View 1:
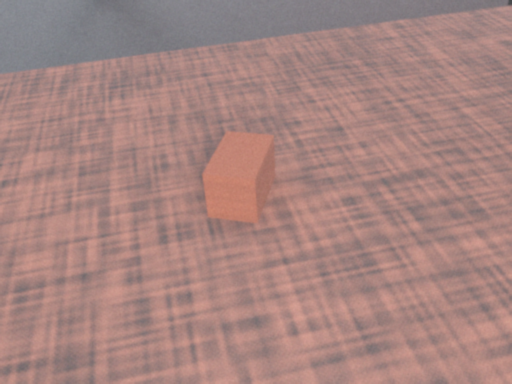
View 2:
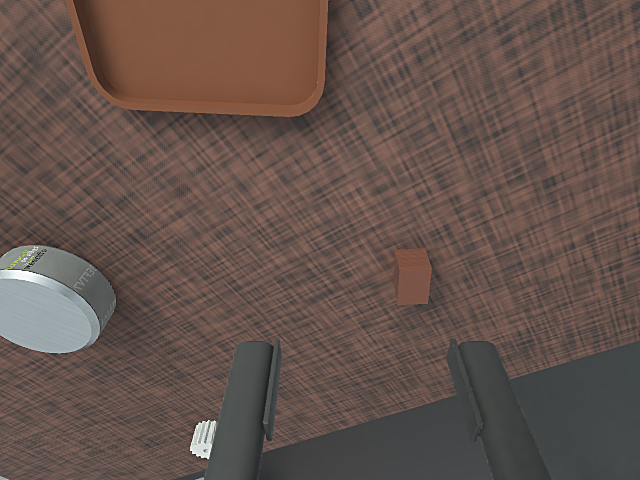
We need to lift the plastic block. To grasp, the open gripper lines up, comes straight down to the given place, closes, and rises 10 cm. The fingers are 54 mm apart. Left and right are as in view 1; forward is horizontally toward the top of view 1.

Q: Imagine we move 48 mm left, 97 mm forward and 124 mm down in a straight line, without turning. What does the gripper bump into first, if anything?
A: The plastic block
